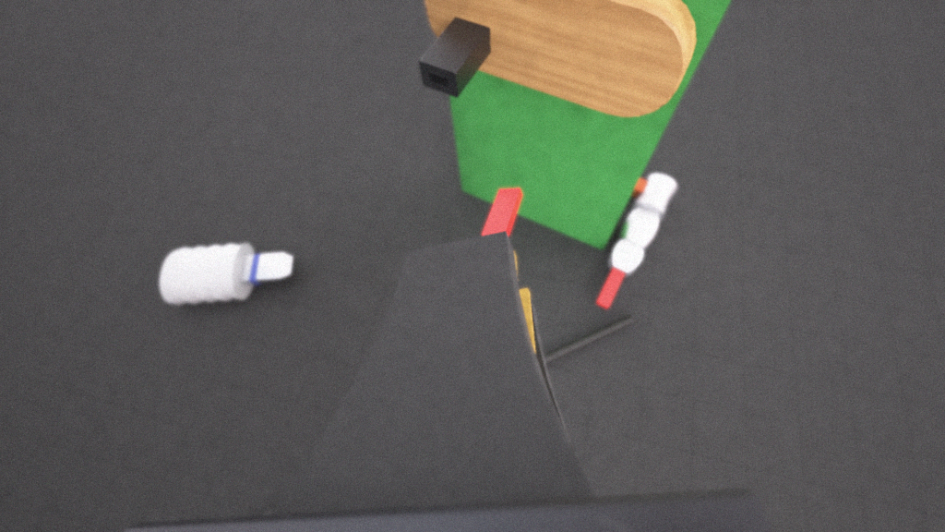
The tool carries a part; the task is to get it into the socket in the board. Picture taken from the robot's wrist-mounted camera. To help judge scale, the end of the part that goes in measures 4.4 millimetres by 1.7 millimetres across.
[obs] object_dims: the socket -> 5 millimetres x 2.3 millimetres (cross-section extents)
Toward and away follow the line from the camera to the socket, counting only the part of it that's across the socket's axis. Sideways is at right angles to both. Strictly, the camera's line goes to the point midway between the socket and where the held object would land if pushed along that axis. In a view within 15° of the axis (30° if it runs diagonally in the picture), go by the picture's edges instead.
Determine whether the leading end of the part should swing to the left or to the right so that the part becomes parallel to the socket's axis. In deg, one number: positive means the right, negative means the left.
6
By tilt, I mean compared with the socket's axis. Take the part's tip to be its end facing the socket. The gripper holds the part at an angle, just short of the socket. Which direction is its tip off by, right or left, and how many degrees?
Left, 6 degrees
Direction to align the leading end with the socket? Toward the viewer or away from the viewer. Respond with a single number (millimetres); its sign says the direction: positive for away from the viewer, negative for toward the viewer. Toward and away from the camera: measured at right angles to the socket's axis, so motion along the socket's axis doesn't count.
13.0
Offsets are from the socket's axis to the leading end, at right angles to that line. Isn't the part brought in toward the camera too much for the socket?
Yes
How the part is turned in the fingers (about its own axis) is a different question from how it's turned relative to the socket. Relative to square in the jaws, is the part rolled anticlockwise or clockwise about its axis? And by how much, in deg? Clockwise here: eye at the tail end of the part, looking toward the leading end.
Anticlockwise, 3°
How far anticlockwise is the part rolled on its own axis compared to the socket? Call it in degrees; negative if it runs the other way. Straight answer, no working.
22
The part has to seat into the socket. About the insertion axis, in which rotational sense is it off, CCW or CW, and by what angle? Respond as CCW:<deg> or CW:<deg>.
CCW:22
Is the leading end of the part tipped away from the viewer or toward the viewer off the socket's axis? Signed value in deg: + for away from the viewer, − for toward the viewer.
13
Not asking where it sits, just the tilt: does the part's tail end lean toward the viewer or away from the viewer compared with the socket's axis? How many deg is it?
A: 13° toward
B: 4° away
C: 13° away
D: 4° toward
A
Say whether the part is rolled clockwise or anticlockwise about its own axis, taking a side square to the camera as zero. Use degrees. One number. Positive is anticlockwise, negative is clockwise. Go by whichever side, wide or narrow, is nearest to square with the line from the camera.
31
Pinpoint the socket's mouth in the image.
[438, 79]
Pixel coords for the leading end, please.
[511, 191]
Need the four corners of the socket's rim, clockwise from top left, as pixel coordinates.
[428, 72], [447, 78], [448, 87], [430, 80]
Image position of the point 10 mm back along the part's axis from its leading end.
[497, 230]
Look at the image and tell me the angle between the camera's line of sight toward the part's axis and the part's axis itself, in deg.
48°
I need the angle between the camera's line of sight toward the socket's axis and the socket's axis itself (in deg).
53°
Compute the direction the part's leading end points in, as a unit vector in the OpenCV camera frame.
[0.30, -0.79, 0.54]
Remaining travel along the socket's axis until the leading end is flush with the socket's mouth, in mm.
20.6 mm
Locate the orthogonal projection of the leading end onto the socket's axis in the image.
[389, 143]
